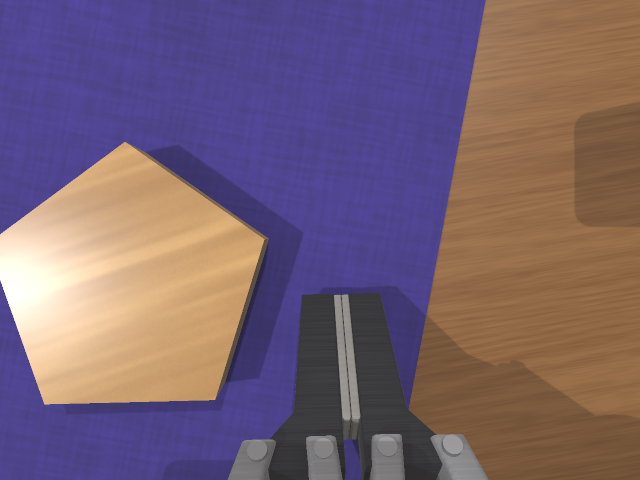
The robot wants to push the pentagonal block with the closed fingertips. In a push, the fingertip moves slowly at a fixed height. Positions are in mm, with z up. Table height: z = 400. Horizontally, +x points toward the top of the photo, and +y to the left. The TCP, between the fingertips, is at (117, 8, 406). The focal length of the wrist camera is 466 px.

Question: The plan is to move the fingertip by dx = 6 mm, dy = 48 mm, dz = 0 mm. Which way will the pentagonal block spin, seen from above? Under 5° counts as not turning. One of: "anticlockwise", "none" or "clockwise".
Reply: none
